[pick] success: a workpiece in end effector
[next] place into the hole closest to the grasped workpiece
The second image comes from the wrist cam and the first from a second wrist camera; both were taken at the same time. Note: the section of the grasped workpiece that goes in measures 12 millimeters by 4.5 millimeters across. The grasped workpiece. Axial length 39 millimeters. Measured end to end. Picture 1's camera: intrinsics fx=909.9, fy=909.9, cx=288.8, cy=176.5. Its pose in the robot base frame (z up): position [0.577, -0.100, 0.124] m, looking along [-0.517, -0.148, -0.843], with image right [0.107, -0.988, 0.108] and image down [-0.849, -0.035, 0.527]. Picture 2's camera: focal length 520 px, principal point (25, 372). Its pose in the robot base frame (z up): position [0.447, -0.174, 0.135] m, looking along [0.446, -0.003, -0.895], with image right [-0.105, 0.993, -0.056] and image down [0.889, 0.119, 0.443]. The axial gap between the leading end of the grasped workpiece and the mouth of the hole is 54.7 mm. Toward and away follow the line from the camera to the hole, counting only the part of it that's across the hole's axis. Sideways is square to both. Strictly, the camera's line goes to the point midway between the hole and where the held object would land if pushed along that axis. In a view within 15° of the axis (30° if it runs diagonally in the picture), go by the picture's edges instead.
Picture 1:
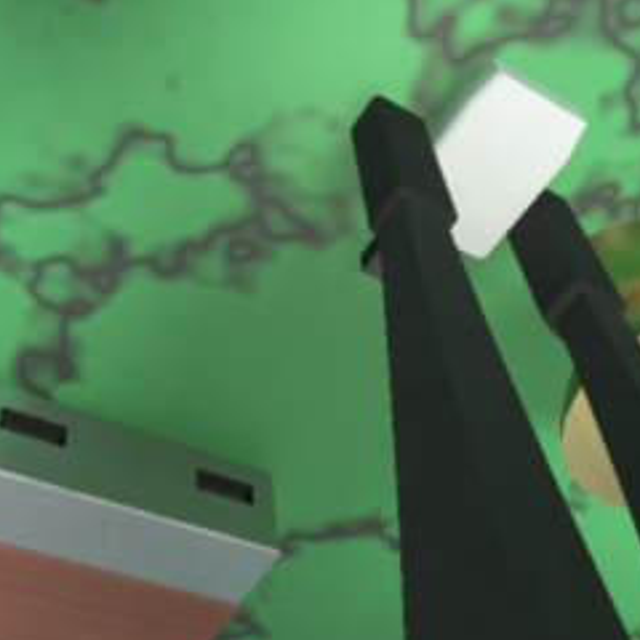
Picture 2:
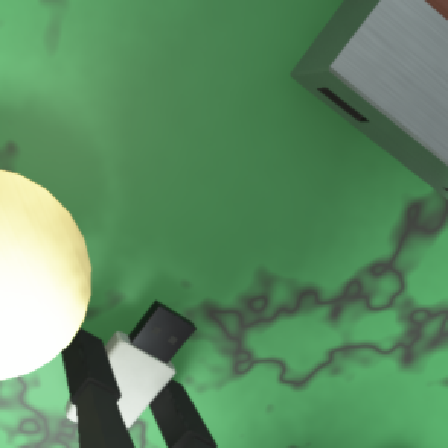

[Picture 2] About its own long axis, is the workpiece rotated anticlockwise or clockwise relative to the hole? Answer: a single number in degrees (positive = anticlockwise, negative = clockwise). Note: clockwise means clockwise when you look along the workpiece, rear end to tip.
-5
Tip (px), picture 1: (390, 279)
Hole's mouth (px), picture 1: (225, 486)
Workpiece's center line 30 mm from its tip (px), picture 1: (503, 136)
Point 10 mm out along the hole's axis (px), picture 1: (252, 453)
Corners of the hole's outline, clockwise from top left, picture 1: (195, 467), (252, 485), (254, 506), (196, 488)
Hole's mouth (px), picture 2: (343, 105)
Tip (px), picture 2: (176, 313)
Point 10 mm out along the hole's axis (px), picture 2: (307, 149)
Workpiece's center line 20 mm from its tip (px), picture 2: (128, 373)
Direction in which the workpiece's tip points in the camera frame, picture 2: [0.52, -0.75, -0.41]
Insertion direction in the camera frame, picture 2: [0.52, -0.75, -0.41]
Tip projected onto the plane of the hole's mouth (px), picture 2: (343, 105)
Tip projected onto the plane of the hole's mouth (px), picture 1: (225, 486)
